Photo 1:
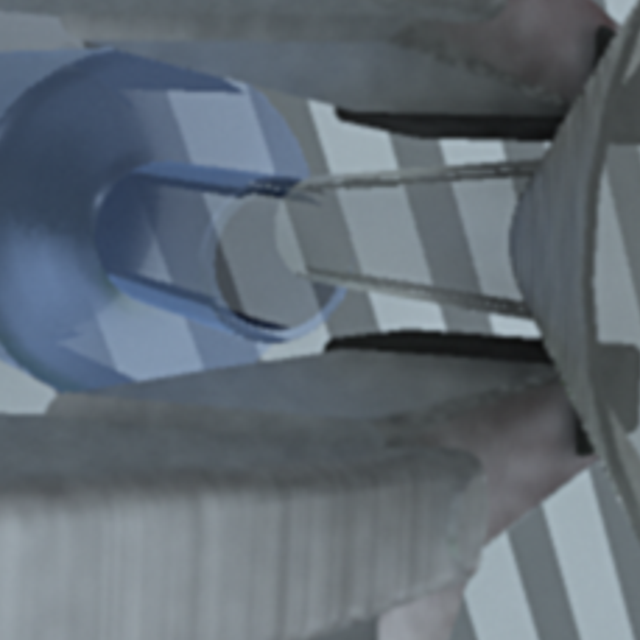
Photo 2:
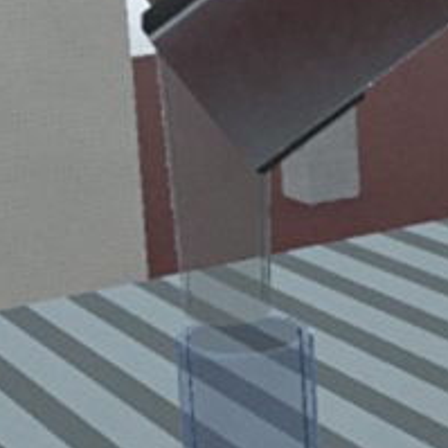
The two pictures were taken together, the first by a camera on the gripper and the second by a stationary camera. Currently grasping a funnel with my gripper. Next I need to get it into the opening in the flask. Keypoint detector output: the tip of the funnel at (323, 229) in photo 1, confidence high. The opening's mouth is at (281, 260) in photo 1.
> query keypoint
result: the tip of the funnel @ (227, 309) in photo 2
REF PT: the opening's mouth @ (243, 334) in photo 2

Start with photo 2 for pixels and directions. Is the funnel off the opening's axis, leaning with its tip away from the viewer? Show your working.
Tip at (227, 309)
20 mm back along its center line: (217, 155)
If it were straight, that would be at (217, 152)
The difference has a component of 2.3 px toward the viewer
At about 1.72 px/mm, that's 2.3 / 1.72 = 1.3 mm
Its tail end leans asin(1.3 / 20) = 4° that way, so its tip points away from the viewer
=> yes

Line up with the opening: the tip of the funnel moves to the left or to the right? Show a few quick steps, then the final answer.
Tip at (227, 309), opening at (243, 334)
Gap along the axis ≈ 4.7 mm
Pushed straight in, it lands at (230, 345)
Its miss has a component of 14.5 px to the left
Scale that way ≈ 7.93 px/mm
Offset = 14.5 / 7.93 = 1.8 mm
=> right

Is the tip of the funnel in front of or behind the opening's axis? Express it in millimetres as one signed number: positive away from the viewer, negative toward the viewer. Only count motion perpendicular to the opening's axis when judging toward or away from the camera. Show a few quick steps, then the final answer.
Photo 2: tip at (227, 309), opening at (243, 334)
Photo 1: tip at (323, 229), opening at (281, 260)
Let g be the gap along the axis, d the offset away from photo 2's camera, and s the offset to the right in photo 2
s ≈ -1.8 mm
In photo 2 it looks 3.2 mm out along the axis: 0.95 g + 0.32 d = 3.2
In photo 1 it looks -4.1 mm across the axis (down is positive): 0.99 d + 0.14 s = -4.1
Solving: g = 4.7 mm, d = -3.9 mm
=> -3.9

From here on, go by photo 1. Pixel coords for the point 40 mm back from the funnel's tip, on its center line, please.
(575, 241)

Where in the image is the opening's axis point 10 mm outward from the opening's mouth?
(328, 272)

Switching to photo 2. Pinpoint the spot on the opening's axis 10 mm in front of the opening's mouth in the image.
(239, 258)

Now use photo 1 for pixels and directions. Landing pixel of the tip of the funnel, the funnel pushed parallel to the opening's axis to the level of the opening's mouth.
(301, 225)

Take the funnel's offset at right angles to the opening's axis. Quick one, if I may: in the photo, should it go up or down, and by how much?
Down, 4.1 mm
